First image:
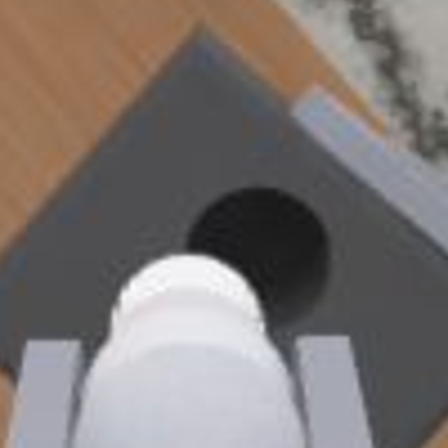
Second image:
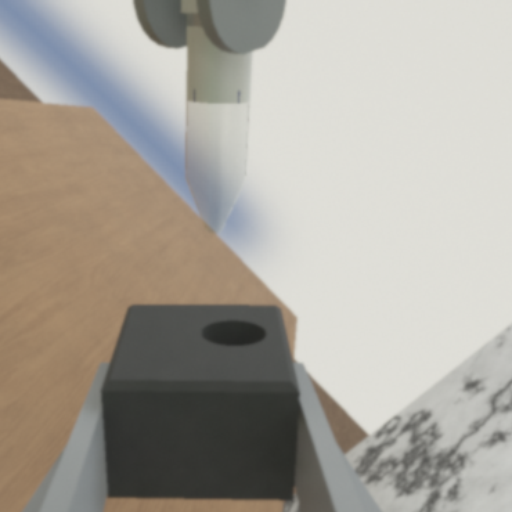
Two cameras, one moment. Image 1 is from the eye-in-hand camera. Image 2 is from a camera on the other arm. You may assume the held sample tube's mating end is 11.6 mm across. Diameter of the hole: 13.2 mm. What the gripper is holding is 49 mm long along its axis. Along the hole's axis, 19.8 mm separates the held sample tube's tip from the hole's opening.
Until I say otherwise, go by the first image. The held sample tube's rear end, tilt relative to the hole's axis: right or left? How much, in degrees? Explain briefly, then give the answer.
Leading end at (187, 306)
30 mm back along its center line: (188, 386)
If it were straight, that would be at (173, 389)
The difference has a component of 14.9 px right
At about 14.77 px/mm, that's 14.9 / 14.77 = 1.0 mm
Its rear end leans asin(1.0 / 30) = 2° that way, so its leading end points left
Final answer: 2 deg right

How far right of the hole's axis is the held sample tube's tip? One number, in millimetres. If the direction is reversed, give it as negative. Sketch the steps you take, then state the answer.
Leading end at (187, 306), hole at (258, 259)
Gap along the axis ≈ 19.8 mm
Pushed straight in, it lands at (194, 264)
Its miss has a component of 64.0 px left
Scale that way ≈ 11.25 px/mm
Offset = 64.0 / 11.25 = 5.7 mm
Final answer: -5.7

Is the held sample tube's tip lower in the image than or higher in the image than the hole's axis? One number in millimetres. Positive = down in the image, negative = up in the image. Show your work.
Leading end at (187, 306), hole at (258, 259)
Gap along the axis ≈ 19.8 mm
Pushed straight in, it lands at (194, 264)
Its miss has a component of 5.3 px down in the image
Scale that way ≈ 11.09 px/mm
Offset = 5.3 / 11.09 = 0.5 mm
Final answer: 0.5

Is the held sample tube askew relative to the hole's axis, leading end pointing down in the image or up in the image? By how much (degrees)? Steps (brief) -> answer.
Leading end at (187, 306)
30 mm back along its center line: (188, 386)
If it were straight, that would be at (173, 389)
The difference has a component of 3.0 px up in the image
At about 14.44 px/mm, that's 3.0 / 14.44 = 0.2 mm
Its rear end leans asin(0.2 / 30) = 0° that way
Final answer: 0 deg
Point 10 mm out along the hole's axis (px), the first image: (258, 279)
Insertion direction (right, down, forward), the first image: [0.04, -0.16, 0.99]
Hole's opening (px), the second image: (233, 332)
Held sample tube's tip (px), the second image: (213, 230)
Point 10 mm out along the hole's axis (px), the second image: (234, 285)
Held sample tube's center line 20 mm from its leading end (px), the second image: (217, 124)
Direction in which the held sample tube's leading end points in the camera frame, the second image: [-0.02, 0.91, 0.42]
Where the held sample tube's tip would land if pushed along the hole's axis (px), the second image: (213, 325)

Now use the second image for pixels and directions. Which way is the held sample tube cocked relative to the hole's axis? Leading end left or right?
Left
